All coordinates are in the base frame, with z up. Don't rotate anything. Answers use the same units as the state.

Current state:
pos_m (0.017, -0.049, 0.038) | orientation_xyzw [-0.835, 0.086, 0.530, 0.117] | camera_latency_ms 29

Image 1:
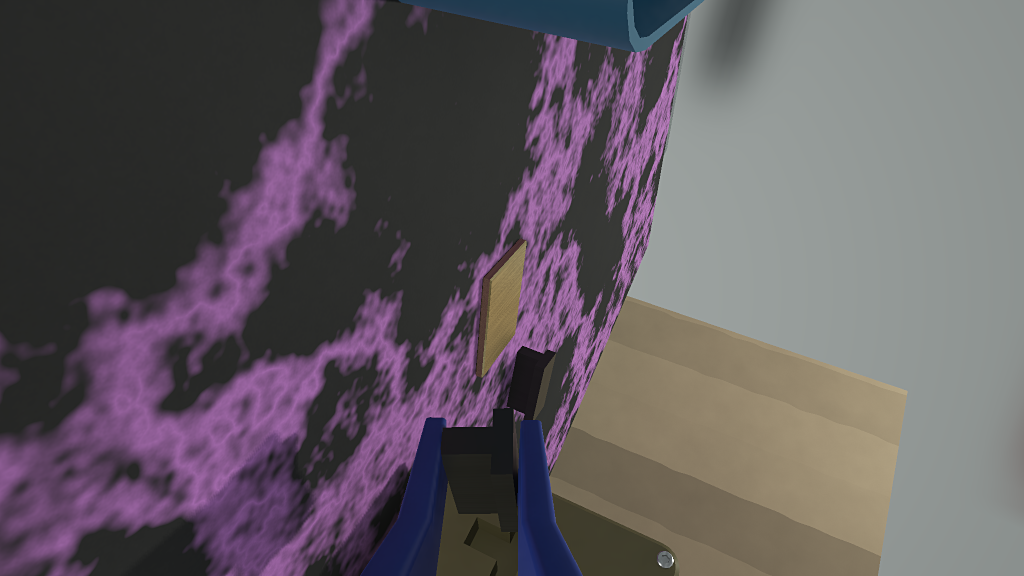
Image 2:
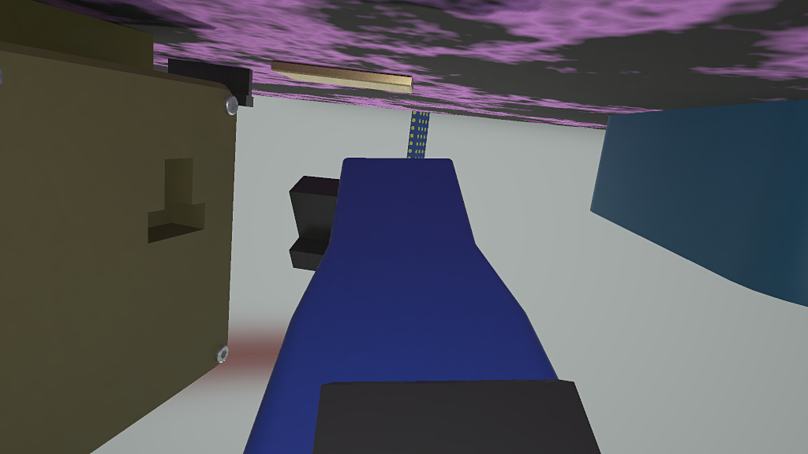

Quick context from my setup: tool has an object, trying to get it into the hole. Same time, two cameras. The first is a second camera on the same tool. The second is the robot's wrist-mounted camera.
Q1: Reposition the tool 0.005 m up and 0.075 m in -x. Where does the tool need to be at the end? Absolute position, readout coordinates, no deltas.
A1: (-0.058, -0.049, 0.043)
